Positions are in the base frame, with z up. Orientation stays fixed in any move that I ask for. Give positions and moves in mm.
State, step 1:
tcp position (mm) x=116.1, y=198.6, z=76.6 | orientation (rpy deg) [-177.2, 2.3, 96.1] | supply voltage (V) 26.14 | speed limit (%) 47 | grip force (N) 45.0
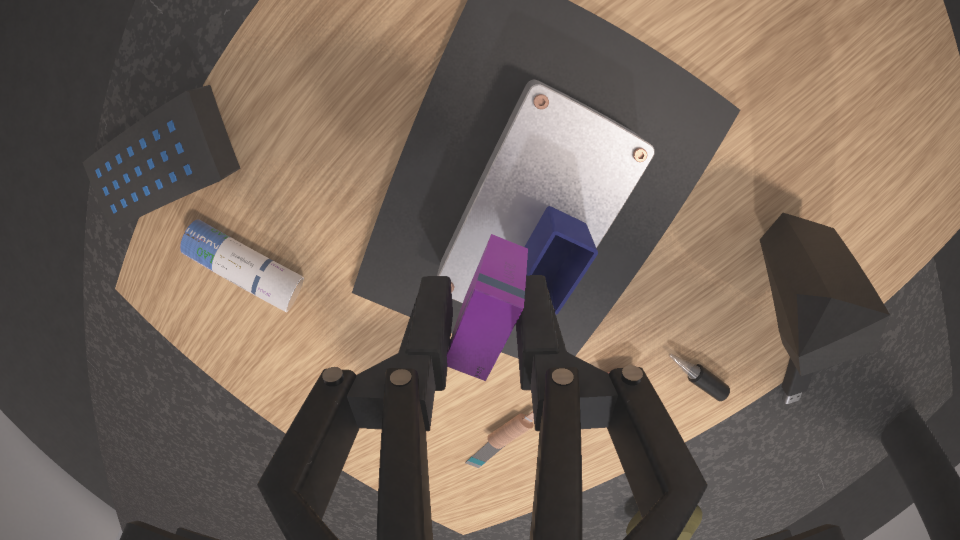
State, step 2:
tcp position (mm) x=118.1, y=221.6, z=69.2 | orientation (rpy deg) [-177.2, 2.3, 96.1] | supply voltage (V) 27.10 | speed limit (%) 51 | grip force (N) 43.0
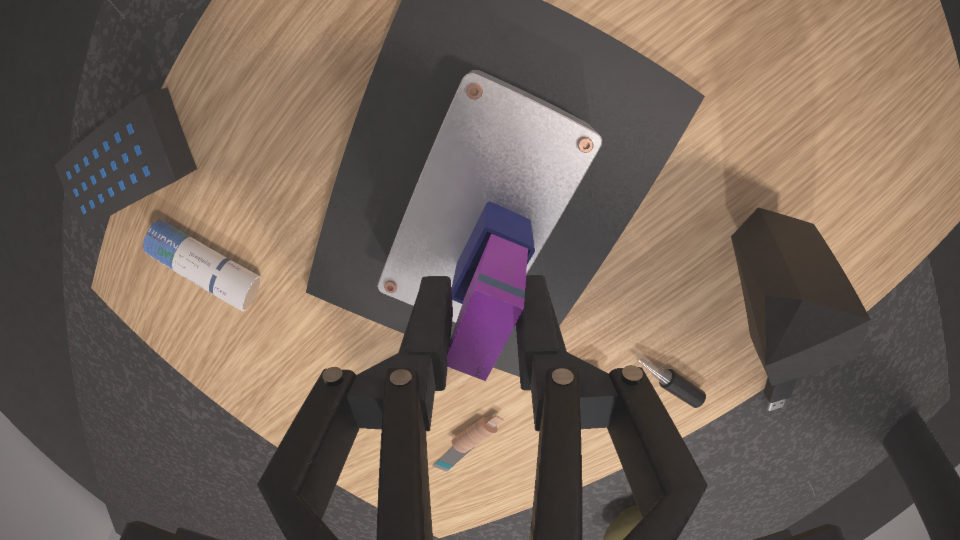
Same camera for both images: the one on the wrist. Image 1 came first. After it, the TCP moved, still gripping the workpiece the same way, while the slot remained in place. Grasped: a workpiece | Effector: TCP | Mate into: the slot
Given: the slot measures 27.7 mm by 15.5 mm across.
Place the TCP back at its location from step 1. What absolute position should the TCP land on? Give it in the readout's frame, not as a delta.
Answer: x=116.1, y=198.6, z=76.6
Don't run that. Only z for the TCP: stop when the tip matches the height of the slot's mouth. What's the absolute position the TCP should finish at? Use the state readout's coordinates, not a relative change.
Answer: x=118.1, y=221.6, z=63.7
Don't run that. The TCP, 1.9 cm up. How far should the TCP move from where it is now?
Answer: x=0.0, y=0.0, z=19.0
